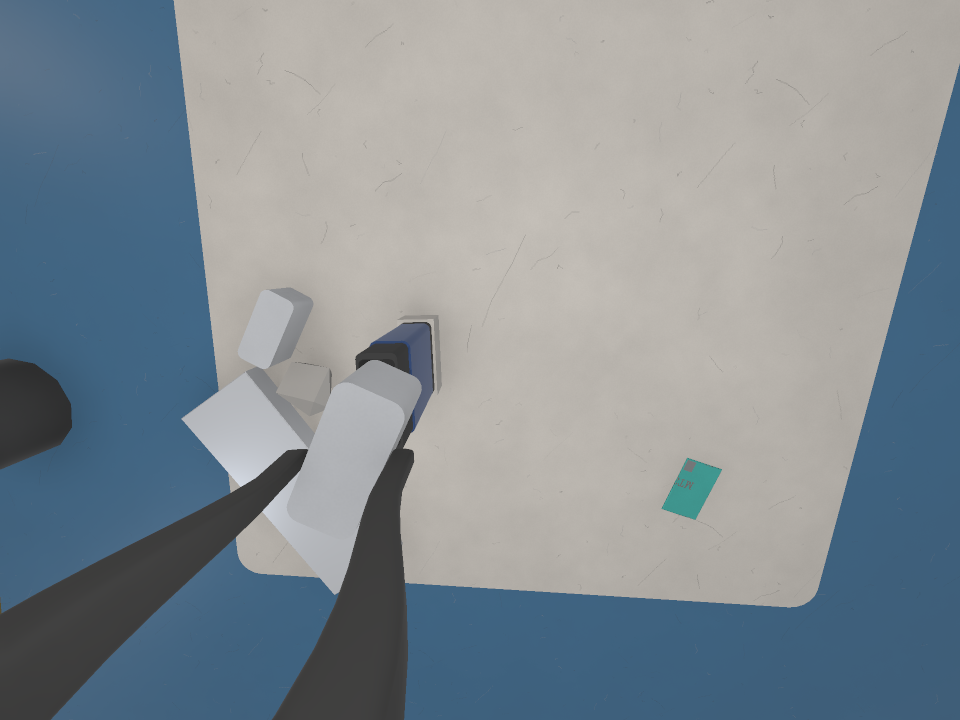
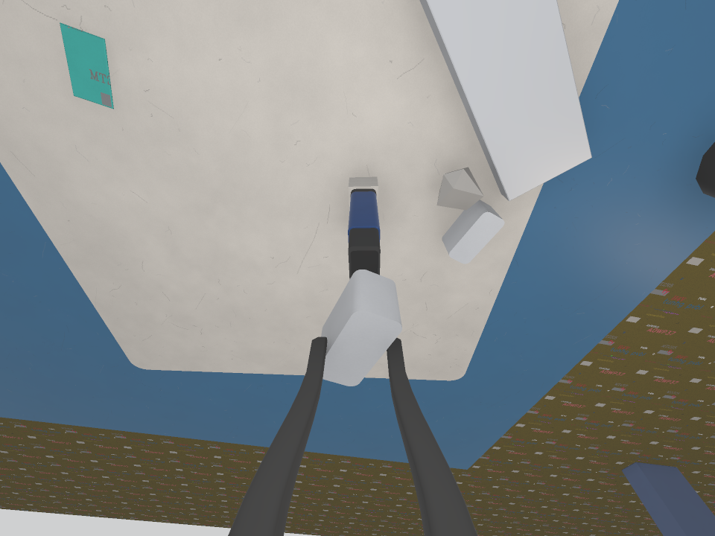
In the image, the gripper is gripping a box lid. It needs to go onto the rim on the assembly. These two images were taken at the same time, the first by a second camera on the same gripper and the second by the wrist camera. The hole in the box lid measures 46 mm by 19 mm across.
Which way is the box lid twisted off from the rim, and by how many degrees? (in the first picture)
Clockwise, 26°

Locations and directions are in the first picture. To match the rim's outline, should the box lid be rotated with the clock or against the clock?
against

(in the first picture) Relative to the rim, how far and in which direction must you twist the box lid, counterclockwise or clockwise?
Twist it 26° counterclockwise.

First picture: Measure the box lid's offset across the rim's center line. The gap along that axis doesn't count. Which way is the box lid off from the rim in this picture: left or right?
right

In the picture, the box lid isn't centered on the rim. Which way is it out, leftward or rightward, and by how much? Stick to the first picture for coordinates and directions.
Rightward, 4.3 mm

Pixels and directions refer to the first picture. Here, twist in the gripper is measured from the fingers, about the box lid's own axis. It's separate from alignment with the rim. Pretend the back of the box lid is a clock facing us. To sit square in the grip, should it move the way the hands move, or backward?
It should move backward, 26°.
